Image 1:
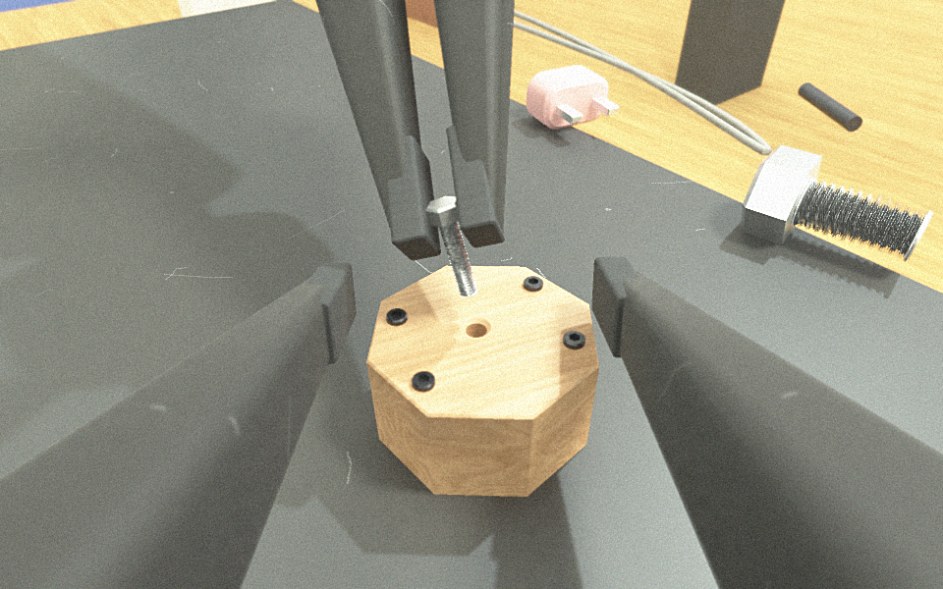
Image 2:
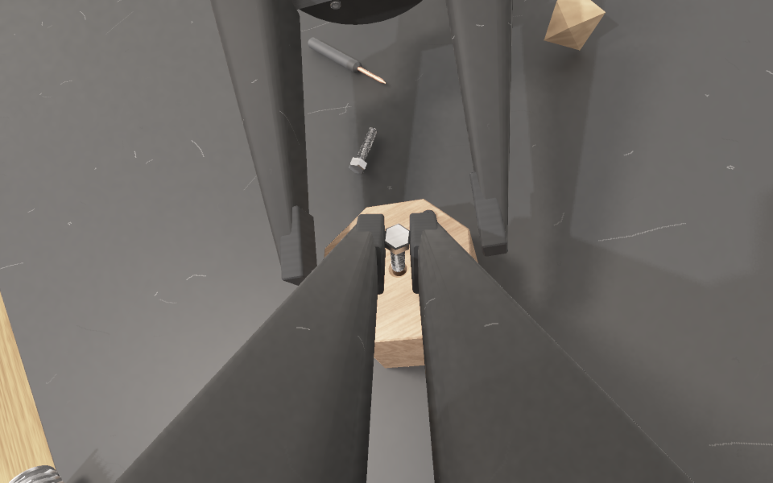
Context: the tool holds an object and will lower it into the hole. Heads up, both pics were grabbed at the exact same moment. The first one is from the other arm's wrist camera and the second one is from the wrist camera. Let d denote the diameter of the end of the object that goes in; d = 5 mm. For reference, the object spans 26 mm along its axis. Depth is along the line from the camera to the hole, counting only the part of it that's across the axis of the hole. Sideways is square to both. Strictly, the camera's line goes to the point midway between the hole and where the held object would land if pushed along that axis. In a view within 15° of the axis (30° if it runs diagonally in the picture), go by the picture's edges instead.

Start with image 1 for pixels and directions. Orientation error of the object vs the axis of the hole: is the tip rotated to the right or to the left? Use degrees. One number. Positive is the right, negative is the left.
+13
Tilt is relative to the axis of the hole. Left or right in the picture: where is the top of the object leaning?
Left
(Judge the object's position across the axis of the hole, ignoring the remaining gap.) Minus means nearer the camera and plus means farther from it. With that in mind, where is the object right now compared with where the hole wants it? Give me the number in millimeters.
+3.8 mm
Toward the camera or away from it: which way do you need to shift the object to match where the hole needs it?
Toward
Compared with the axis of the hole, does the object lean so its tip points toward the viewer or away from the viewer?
toward
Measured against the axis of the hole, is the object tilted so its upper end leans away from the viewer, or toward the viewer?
away
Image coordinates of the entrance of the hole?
[476, 327]
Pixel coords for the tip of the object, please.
[468, 292]
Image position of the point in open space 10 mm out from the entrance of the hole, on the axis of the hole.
[475, 297]
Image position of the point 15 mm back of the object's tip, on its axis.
[453, 242]
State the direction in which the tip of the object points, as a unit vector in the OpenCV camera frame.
[0.25, 0.83, 0.49]
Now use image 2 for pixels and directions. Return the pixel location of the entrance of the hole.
[398, 267]
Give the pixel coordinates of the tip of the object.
[398, 265]
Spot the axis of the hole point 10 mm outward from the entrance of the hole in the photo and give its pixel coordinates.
[391, 255]
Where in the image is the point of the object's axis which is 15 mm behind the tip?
[397, 249]
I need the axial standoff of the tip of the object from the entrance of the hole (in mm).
8.6 mm
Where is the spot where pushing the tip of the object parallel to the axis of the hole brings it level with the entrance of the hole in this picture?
[404, 276]
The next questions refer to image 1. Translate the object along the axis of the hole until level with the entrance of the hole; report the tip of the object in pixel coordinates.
[469, 317]
